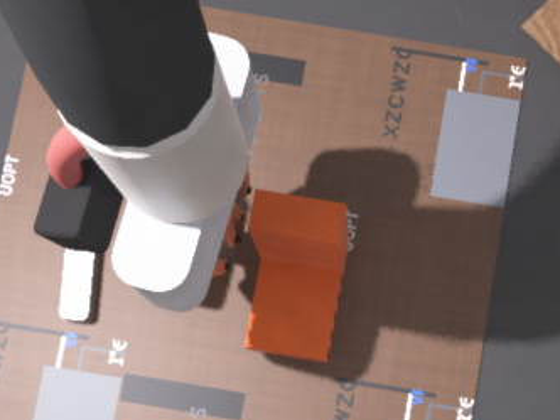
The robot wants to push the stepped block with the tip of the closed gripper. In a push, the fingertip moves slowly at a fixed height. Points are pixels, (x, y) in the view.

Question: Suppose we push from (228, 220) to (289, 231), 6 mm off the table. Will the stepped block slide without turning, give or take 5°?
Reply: No
